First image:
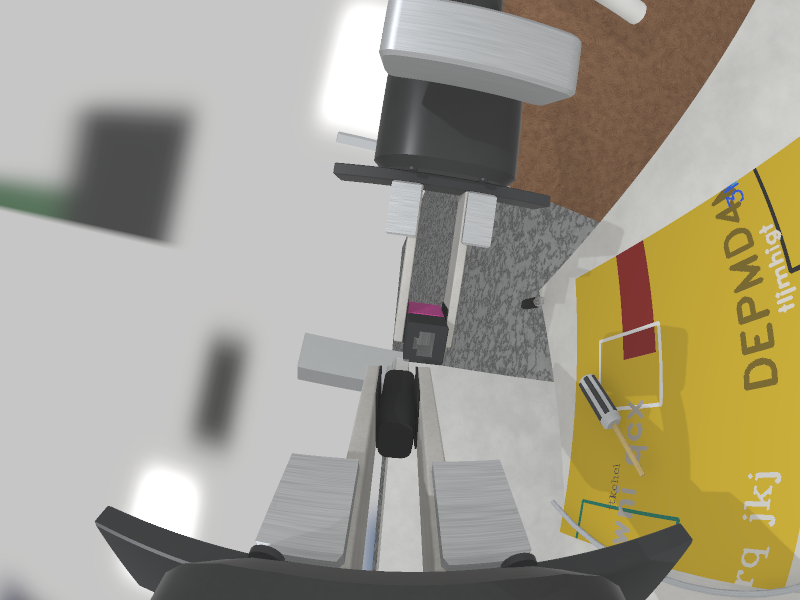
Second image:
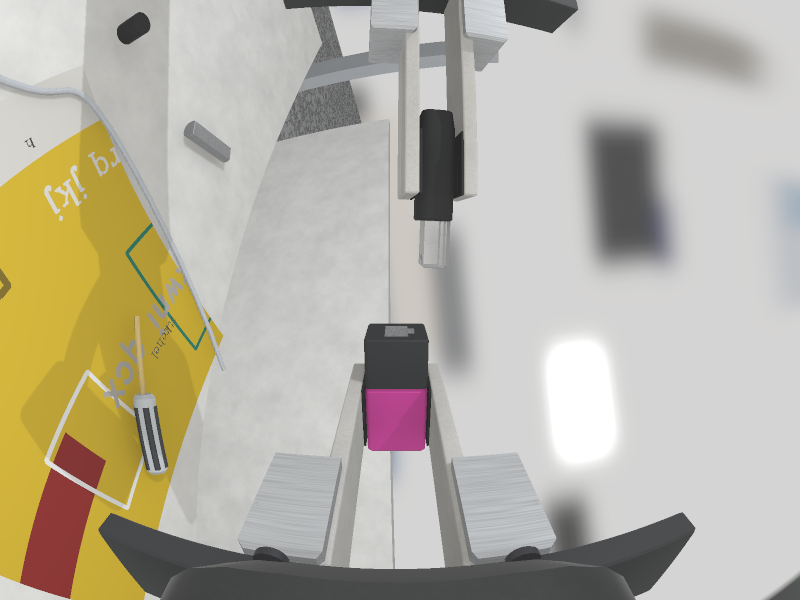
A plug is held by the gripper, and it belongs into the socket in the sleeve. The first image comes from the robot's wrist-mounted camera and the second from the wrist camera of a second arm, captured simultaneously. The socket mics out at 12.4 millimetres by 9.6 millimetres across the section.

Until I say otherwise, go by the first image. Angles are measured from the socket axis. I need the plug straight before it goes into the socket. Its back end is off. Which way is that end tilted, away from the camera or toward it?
Toward the camera.
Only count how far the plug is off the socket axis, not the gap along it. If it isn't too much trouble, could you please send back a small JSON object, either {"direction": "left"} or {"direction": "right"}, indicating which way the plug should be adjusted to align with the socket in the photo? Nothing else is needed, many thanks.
{"direction": "right"}
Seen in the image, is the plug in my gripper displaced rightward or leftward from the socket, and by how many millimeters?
Leftward, 12.2 mm
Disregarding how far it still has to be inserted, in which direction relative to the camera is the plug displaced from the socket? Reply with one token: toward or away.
away
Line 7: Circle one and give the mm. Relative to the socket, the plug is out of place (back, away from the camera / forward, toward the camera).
Back, away from the camera, 3.3 mm
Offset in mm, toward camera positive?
-3.3 mm
